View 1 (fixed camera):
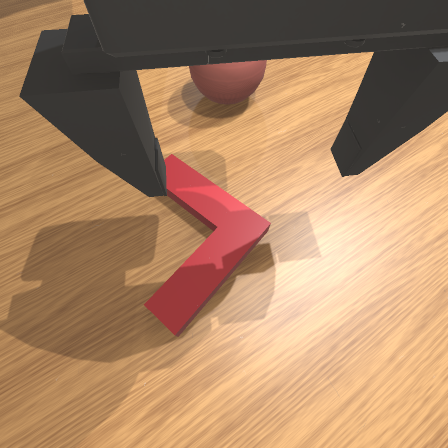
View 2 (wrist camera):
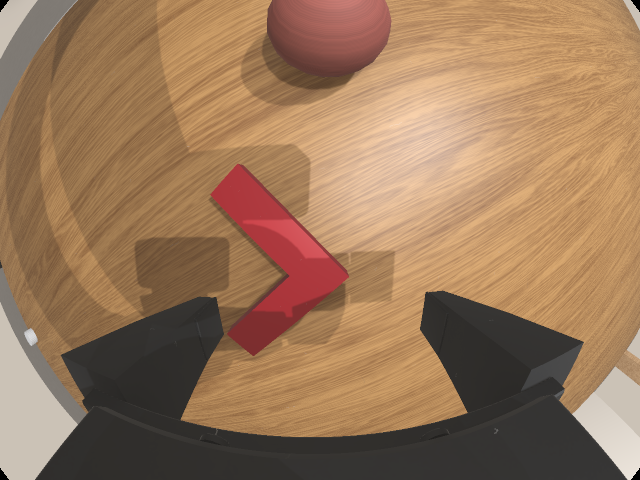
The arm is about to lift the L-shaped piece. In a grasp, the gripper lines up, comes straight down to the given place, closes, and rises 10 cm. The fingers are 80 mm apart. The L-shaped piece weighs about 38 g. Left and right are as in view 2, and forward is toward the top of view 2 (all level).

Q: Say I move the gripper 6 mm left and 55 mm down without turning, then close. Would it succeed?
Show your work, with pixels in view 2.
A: Open fingertips: (243, 270) and (377, 268)
Their height above the table: 7 mm
Way in: clear.
The fingers overlap it by 5 mm from their tips.
Width at the pads: 42 mm
Once gripped, the pads press on it about 20° from head-on.
Weight: about 38 g
Center of mass: (275, 270), 21 mm horizontally from the middle of where it's gripped
The pads can hold that.
Answer: Yes.

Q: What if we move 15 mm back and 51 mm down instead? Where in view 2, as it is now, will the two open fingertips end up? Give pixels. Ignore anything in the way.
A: (254, 296) and (386, 293)

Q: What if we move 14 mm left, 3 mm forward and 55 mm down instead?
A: (230, 265) and (364, 263)
